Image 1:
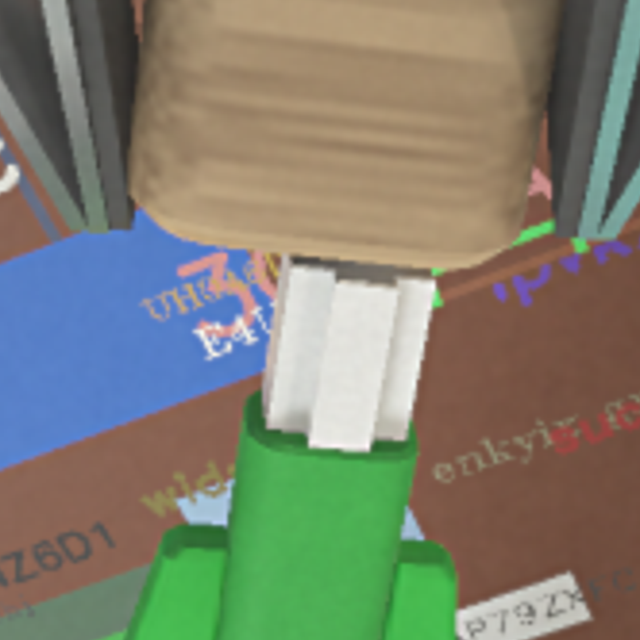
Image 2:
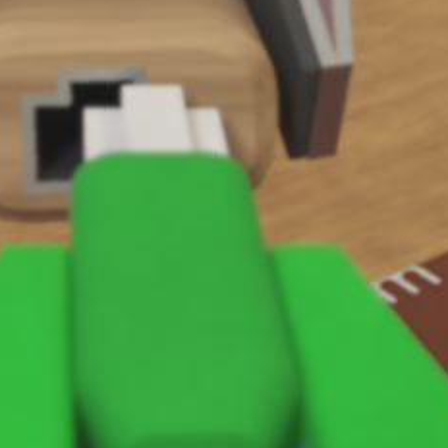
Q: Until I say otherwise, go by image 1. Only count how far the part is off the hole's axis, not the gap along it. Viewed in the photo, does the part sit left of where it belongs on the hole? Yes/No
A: No
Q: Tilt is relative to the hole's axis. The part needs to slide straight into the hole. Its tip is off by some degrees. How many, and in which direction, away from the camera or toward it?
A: 2 degrees, toward the camera.
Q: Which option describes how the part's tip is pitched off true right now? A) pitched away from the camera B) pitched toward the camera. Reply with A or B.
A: B
